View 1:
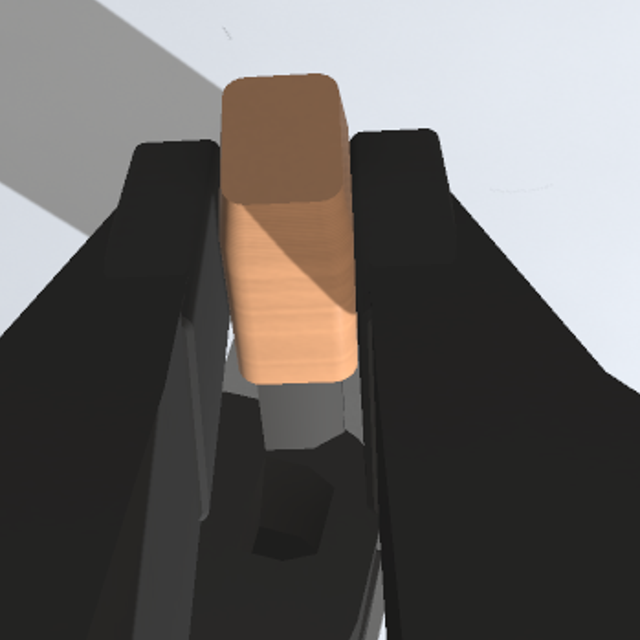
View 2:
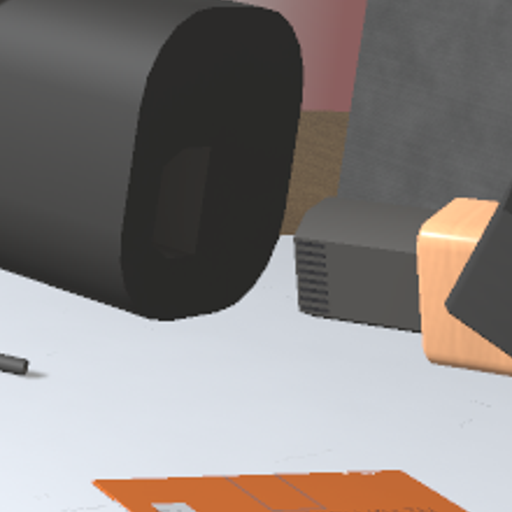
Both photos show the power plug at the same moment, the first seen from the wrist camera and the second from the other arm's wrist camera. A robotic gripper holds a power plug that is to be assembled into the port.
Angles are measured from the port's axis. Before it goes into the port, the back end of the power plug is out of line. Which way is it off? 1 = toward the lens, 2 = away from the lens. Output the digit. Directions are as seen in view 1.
1

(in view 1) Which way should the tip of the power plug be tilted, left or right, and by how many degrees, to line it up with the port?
Left, 6 degrees

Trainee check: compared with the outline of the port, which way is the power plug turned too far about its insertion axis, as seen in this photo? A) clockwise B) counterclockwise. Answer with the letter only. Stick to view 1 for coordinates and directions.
B

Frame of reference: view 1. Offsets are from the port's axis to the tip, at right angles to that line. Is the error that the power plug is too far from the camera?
Yes
